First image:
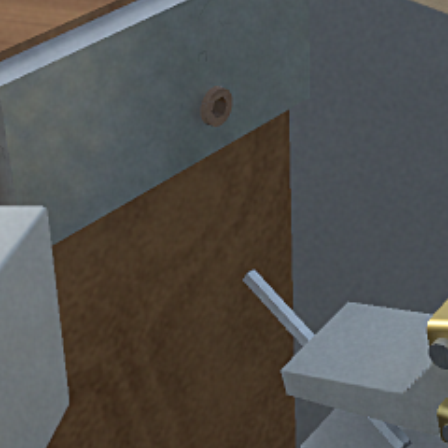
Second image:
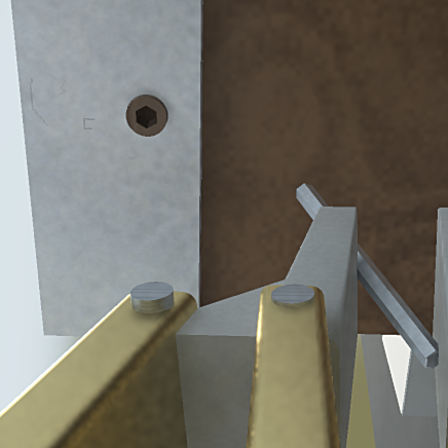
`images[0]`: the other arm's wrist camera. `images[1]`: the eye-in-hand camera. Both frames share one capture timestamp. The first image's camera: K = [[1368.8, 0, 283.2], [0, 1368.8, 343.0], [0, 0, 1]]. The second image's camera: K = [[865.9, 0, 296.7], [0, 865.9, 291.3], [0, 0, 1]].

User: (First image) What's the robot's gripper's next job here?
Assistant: Tilt the held hex bit's rear end 22° toward the top of the picture and 7° nearer to the camera, pivoting on its tip. Turn it 6° clockwise, as seen from its rear end. Shift the held hex bit 25.3 mm toward the top of the picture and 10.6 mm nearer to the camera. Then guide it straight in.
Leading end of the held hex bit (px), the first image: (248, 275)
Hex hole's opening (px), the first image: (219, 107)
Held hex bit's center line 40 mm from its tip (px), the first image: (397, 437)
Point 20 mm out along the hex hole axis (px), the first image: (309, 140)
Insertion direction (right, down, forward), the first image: [-0.77, -0.36, 0.52]
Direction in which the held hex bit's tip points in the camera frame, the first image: [-0.63, -0.70, 0.35]
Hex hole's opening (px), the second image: (146, 117)
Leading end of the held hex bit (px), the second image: (303, 190)
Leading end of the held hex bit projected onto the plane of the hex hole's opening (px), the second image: (300, 164)
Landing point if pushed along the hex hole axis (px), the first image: (200, 254)

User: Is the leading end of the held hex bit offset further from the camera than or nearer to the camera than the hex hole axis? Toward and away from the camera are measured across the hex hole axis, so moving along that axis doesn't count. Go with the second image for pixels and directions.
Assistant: Further

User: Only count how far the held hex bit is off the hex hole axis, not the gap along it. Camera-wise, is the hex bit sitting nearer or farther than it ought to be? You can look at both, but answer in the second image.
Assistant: farther
